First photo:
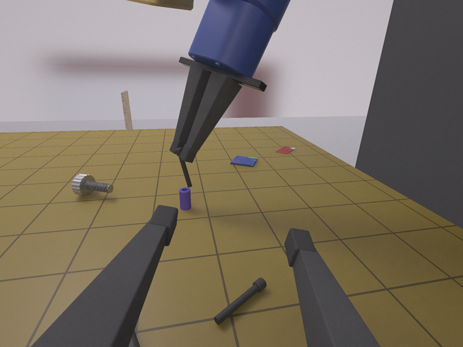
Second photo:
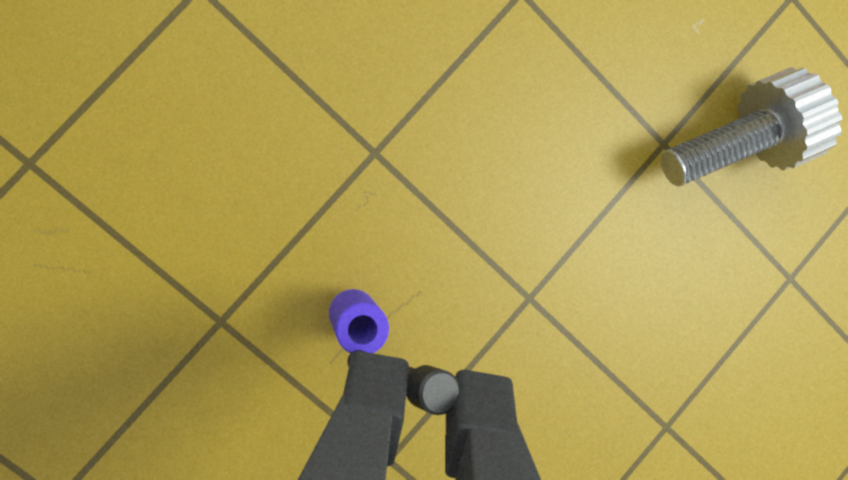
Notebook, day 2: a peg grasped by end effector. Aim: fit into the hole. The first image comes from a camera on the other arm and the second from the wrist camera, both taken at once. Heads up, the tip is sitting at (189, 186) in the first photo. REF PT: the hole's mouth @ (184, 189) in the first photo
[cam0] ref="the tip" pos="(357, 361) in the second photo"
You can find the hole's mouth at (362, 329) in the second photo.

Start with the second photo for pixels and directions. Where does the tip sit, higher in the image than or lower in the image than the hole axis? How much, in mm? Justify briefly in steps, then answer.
Tip at (357, 361), hole at (362, 329)
Gap along the axis ≈ 1.6 mm
Pushed straight in, it lands at (357, 359)
Its miss has a component of 29.1 px down in the image
Scale that way ≈ 4.56 px/mm
Offset = 29.1 / 4.56 = 6.4 mm
Final answer: lower, 6.4 mm
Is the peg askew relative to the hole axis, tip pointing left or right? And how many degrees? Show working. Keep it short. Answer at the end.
Tip at (357, 361)
30 mm back along its center line: (412, 382)
If it were straight, that would be at (377, 403)
The difference has a component of 36.6 px right
At about 5.69 px/mm, that's 36.6 / 5.69 = 6.4 mm
Its back end leans asin(6.4 / 30) = 12° that way, so its tip points left
Final answer: left, 12°
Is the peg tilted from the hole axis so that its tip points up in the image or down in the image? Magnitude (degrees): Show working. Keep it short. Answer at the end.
Tip at (357, 361)
30 mm back along its center line: (412, 382)
If it were straight, that would be at (377, 403)
The difference has a component of 17.6 px up in the image
At about 5.64 px/mm, that's 17.6 / 5.64 = 3.1 mm
Its back end leans asin(3.1 / 30) = 6° that way, so its tip points down in the image
Final answer: down, 6°
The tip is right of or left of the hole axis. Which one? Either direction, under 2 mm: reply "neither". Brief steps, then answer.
Tip at (357, 361), hole at (362, 329)
Gap along the axis ≈ 1.6 mm
Pushed straight in, it lands at (357, 359)
Its miss has a component of 5.8 px left
Scale that way ≈ 4.62 px/mm
Offset = 5.8 / 4.62 = 1.3 mm
Final answer: neither
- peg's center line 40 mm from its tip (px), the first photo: (178, 149)
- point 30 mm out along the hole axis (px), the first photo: (183, 162)
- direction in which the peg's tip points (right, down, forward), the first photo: [0.21, 0.91, 0.35]
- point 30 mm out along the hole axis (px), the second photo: (382, 364)
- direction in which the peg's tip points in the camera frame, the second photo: [-0.41, 0.03, 0.91]
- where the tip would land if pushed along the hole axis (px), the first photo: (190, 187)
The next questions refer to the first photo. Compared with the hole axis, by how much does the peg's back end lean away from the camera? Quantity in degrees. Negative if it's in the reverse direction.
+5
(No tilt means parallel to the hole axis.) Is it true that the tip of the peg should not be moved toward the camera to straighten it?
Yes
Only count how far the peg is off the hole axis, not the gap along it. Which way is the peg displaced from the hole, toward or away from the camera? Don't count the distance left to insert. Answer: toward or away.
away
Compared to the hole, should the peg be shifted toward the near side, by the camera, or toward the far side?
Toward the near side, 3.5 mm.
